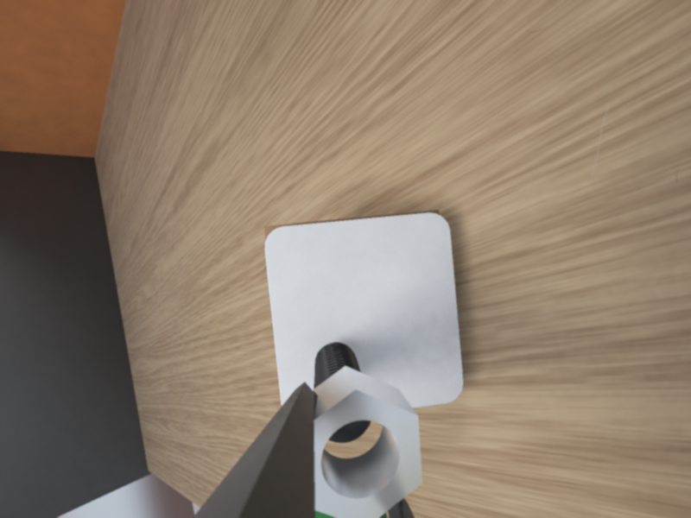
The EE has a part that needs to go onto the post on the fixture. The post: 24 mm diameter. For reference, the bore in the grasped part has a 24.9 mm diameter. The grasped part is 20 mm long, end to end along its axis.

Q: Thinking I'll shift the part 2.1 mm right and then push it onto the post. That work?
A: No. That move goes the wrong way. Tilt the part's tail end 5° left, pivoting on its leading end. Shift the part 2.1 mm left. Then guide it straight on.

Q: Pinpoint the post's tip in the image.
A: (342, 415)

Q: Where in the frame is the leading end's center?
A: (349, 425)

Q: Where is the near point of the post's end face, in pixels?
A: (338, 387)

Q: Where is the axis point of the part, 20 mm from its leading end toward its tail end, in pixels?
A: (360, 458)

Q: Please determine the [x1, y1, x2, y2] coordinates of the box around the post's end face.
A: [314, 387, 370, 442]

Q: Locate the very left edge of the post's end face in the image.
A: (314, 419)

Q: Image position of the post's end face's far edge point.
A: (346, 442)

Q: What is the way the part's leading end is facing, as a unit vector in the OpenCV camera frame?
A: [-0.15, -0.04, 0.99]

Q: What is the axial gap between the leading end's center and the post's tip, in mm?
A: 8.0 mm

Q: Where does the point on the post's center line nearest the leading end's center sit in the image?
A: (344, 425)

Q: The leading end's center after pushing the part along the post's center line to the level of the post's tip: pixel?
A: (348, 414)

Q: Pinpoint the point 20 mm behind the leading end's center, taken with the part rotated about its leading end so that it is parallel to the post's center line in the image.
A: (355, 458)

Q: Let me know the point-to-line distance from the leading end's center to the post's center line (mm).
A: 2.1 mm
